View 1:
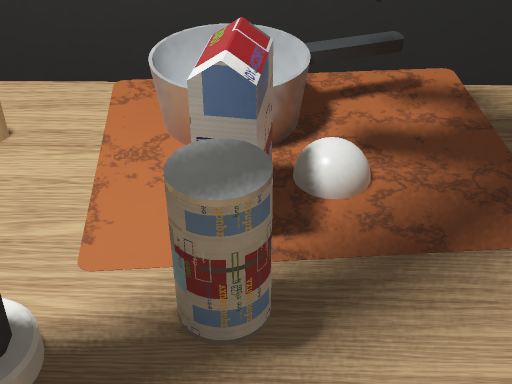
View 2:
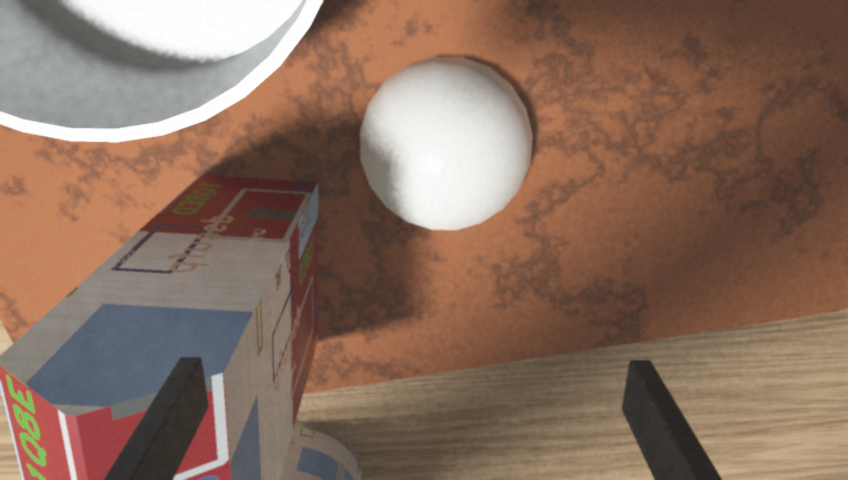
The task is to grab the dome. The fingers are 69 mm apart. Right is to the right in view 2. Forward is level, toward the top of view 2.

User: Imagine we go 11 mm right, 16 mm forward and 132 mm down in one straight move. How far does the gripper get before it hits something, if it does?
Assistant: All the way
